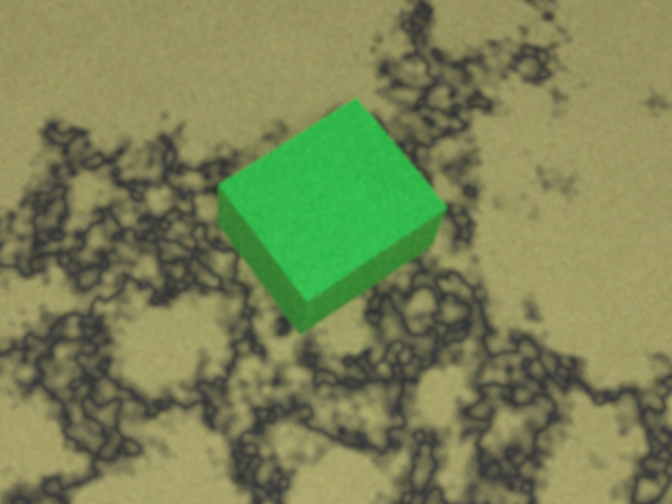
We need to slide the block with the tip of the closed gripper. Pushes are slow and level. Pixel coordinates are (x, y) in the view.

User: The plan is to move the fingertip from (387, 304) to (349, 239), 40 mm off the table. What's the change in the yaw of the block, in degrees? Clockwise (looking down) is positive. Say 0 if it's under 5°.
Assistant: 0
